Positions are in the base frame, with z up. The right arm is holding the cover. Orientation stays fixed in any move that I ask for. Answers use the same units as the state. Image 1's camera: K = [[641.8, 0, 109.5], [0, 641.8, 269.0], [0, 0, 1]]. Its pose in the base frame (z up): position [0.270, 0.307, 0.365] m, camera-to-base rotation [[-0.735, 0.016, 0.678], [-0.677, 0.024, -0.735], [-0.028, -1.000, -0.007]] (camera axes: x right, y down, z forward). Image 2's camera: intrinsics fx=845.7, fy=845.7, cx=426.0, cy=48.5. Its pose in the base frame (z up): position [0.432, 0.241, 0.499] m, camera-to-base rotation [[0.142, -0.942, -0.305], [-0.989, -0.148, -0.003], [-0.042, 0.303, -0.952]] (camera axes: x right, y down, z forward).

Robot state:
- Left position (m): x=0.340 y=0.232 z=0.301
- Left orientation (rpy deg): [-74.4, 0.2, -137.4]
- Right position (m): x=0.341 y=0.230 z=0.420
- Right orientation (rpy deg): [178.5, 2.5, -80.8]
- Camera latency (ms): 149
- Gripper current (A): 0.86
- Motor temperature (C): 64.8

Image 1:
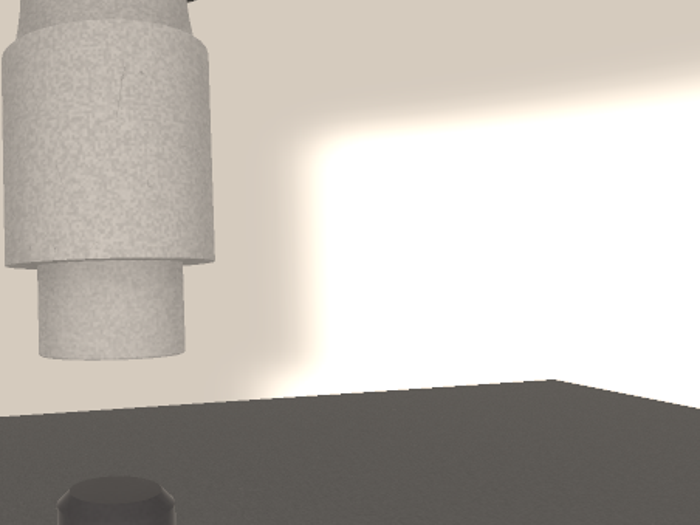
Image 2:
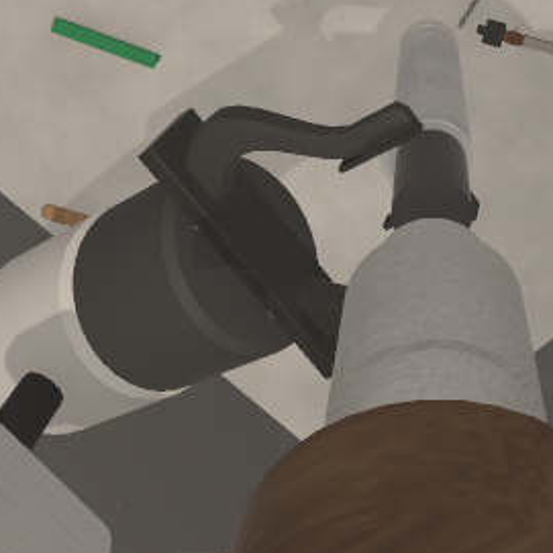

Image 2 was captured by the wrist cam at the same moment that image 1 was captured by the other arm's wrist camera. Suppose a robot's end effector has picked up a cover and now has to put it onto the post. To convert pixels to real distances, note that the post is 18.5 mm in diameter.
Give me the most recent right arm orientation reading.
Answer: [178.5, 2.5, -80.8]

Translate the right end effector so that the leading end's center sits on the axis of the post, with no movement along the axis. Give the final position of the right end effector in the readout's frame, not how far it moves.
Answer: x=0.341 y=0.230 z=0.420

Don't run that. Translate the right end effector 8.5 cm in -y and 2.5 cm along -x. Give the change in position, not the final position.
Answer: x=-0.025 y=-0.085 z=0.000
